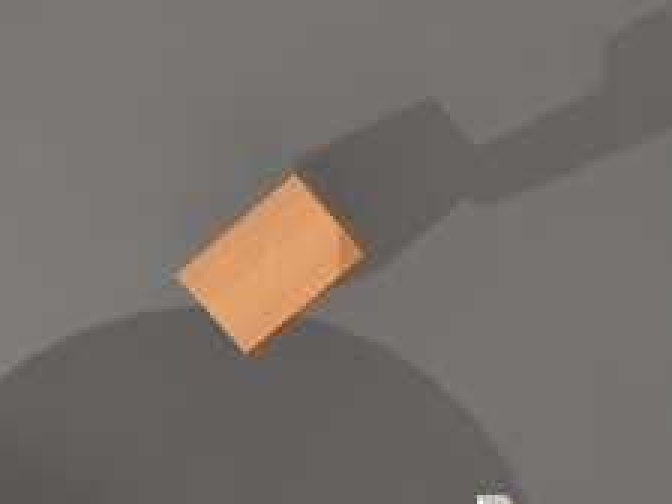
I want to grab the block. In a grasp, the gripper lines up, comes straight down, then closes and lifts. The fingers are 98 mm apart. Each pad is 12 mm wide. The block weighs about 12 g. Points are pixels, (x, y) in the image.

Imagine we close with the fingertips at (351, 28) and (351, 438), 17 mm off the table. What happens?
It slips out as the fingers close.
